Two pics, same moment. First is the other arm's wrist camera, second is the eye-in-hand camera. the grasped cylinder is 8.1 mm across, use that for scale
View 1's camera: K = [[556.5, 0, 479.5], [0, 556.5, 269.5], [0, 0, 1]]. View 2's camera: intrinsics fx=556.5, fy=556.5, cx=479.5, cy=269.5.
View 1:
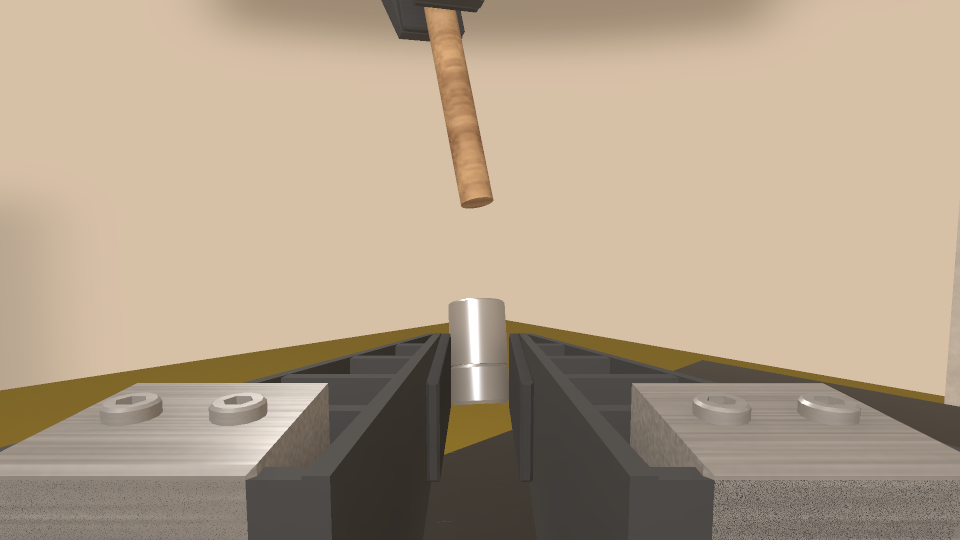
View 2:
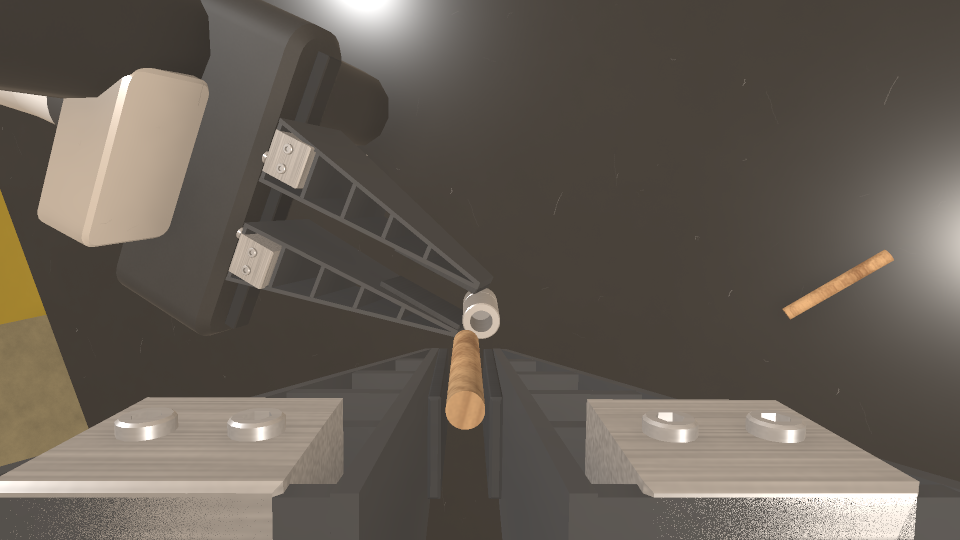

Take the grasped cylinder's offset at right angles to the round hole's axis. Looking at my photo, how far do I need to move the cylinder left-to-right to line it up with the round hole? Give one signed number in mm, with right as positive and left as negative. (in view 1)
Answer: -1.3 mm
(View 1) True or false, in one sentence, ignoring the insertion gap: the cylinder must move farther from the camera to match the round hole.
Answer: True, it must move farther from the camera.
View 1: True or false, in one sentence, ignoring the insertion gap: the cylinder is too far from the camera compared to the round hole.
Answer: False, it is not too far from the camera.
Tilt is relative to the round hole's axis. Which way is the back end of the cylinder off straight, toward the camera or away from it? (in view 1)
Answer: Toward the camera, by 3°.
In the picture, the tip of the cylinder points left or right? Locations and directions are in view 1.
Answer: right
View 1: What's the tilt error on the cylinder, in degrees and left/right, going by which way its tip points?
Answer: 8° right
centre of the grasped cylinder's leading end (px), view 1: [477, 202]
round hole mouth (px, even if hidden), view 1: [476, 302]
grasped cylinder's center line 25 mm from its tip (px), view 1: [459, 109]
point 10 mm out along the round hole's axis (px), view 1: [474, 263]
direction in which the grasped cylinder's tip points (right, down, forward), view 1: [0.18, 0.97, -0.18]
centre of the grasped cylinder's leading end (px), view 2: [466, 342]
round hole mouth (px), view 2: [481, 321]
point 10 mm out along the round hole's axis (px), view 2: [481, 330]
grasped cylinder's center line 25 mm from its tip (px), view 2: [465, 361]
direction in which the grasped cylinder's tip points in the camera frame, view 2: [-0.02, -0.08, 1.00]
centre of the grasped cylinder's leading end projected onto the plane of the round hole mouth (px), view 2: [466, 318]
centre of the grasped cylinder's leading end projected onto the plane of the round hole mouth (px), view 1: [481, 298]
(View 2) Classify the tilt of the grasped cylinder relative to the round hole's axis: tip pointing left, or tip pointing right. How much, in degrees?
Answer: 0°
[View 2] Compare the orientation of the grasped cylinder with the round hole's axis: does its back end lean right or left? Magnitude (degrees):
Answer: 0°
